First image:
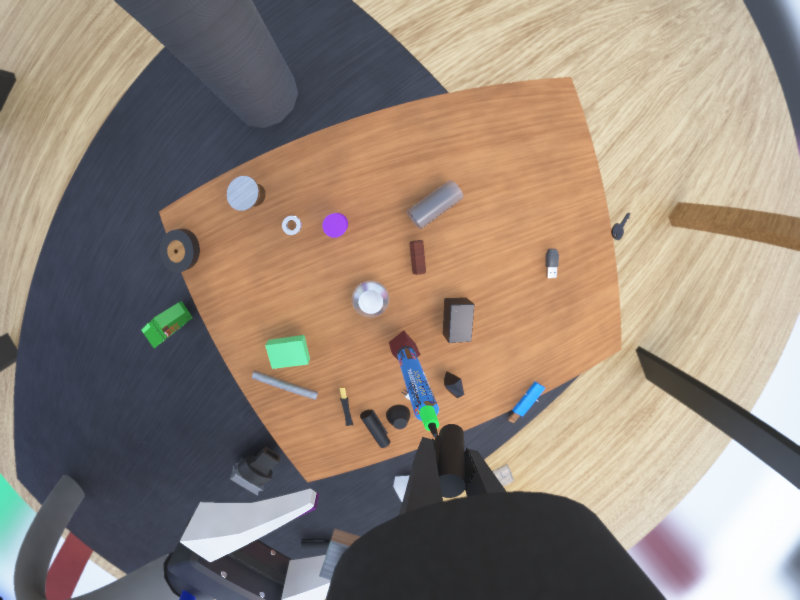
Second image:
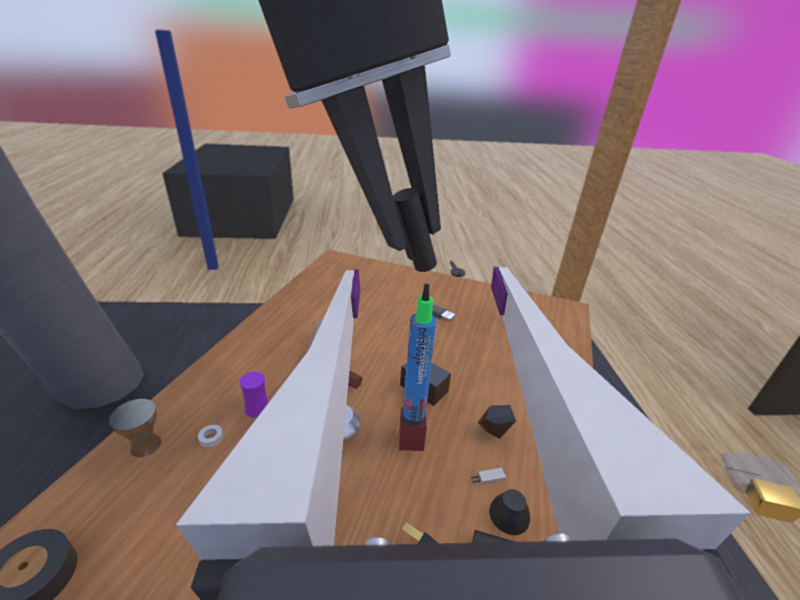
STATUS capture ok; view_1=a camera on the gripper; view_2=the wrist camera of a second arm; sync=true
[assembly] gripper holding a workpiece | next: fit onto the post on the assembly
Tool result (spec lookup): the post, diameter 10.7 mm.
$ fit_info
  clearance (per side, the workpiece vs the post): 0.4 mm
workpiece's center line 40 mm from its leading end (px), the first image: (449, 474)
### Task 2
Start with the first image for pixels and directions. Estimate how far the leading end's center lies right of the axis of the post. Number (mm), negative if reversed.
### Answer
9.1
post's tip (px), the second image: (426, 284)
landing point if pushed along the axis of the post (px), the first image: (447, 425)
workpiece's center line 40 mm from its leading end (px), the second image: (409, 209)
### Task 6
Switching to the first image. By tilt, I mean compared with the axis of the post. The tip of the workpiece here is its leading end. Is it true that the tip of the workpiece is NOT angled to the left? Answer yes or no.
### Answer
yes
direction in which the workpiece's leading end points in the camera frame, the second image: [0.27, 0.74, 0.61]
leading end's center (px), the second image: (425, 265)
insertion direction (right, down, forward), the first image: [-0.17, -0.26, 0.95]
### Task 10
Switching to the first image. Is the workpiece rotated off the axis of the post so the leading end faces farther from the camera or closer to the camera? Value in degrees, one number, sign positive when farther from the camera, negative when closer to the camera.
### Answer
16
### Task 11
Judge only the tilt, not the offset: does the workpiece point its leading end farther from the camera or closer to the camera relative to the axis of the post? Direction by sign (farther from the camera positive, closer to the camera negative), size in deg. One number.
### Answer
16
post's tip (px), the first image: (435, 435)
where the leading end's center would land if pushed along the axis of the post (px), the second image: (424, 276)
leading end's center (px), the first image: (451, 434)
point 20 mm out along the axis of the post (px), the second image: (429, 255)
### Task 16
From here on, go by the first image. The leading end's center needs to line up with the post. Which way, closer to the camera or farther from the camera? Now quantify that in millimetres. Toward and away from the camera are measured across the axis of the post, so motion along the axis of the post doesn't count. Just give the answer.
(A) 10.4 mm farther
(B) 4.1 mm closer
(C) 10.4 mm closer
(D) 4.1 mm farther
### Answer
D
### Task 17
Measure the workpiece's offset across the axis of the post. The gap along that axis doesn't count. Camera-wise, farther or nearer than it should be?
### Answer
Nearer
